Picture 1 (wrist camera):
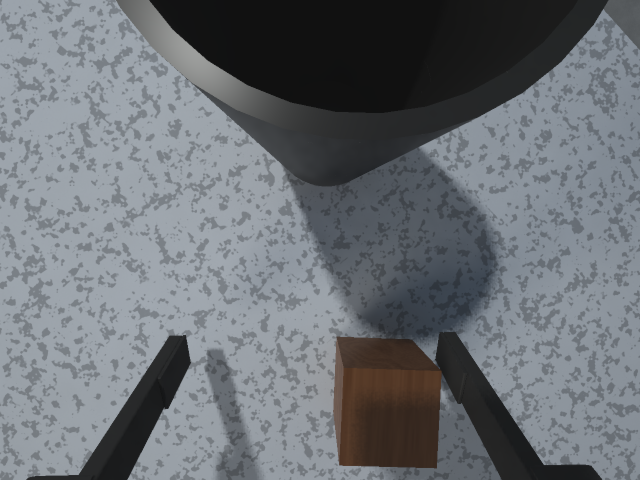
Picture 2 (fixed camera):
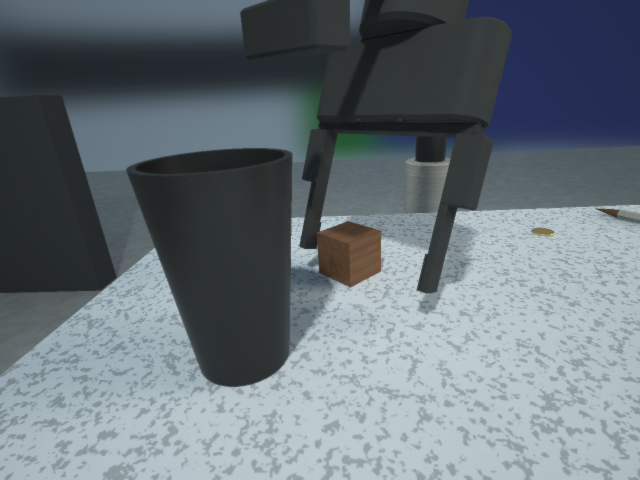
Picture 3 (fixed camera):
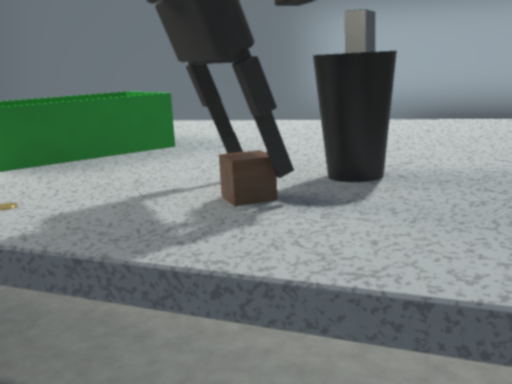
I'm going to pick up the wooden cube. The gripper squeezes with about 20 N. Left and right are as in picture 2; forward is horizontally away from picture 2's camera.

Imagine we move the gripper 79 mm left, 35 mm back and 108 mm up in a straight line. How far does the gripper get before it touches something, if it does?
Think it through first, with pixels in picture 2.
Path of the gripper's tip: (358, 266) to (214, 121)
Height above the table: 23 mm to 131 mm
Nothing is in the way.
Answer: All the way
